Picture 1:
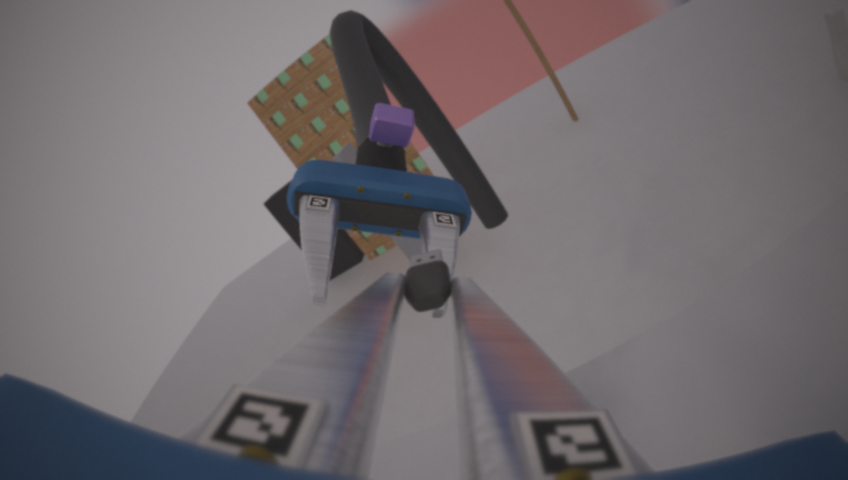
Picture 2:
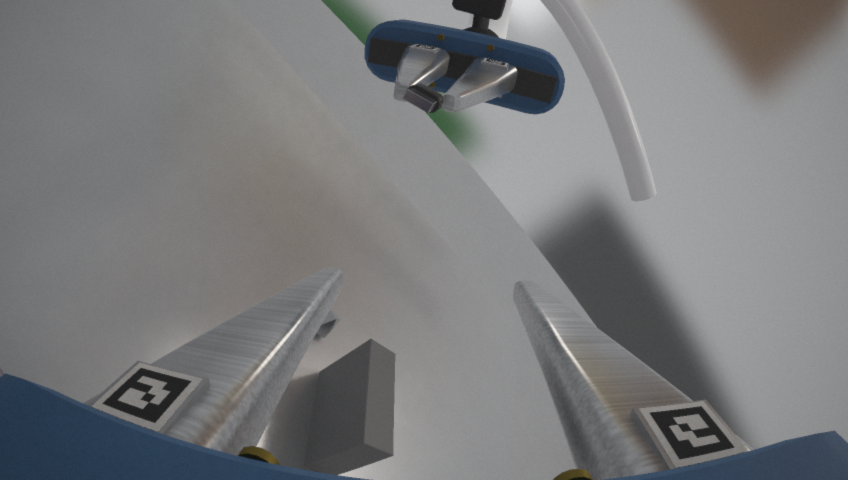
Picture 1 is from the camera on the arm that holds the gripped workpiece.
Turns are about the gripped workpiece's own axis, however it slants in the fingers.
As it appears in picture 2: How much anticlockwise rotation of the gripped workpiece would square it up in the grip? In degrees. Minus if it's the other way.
+18
